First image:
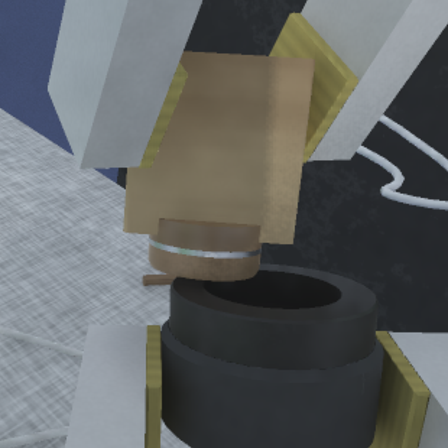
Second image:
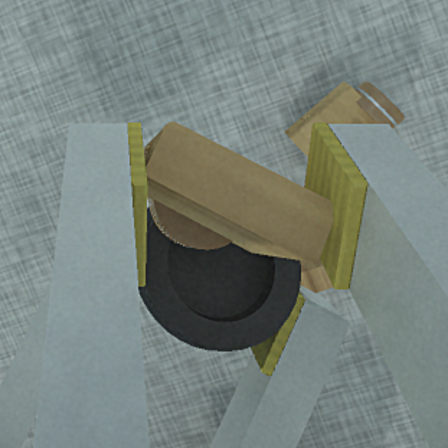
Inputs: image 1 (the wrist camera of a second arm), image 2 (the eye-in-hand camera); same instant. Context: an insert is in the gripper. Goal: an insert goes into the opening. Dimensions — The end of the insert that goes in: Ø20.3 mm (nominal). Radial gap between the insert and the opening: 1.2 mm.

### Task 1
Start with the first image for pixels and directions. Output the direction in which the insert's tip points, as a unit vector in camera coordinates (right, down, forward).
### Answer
[-0.06, 0.98, 0.19]

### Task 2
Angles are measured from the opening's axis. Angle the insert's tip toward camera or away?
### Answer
away

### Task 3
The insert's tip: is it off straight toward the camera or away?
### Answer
Toward, by 2°.

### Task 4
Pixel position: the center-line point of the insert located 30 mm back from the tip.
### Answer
(217, 100)

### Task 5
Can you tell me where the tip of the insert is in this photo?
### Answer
(202, 267)

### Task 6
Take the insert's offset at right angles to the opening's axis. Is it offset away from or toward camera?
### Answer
Away

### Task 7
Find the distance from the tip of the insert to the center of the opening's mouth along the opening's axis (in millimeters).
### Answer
0.7 mm

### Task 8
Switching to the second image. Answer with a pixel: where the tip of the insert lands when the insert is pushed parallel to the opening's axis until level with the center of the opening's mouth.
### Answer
(193, 198)

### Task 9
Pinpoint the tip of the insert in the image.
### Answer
(194, 198)

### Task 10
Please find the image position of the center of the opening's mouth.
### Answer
(220, 264)

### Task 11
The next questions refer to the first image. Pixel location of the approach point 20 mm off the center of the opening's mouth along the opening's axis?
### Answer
(278, 168)

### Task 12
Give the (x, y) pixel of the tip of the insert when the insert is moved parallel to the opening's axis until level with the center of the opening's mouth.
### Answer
(202, 271)

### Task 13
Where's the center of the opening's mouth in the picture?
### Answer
(270, 287)

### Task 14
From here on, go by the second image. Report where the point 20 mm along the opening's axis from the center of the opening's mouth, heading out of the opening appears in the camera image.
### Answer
(240, 271)

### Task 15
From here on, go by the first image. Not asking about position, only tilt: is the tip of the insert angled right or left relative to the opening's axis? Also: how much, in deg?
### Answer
left, 3°

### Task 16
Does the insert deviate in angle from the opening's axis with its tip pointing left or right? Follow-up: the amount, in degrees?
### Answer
left, 3°
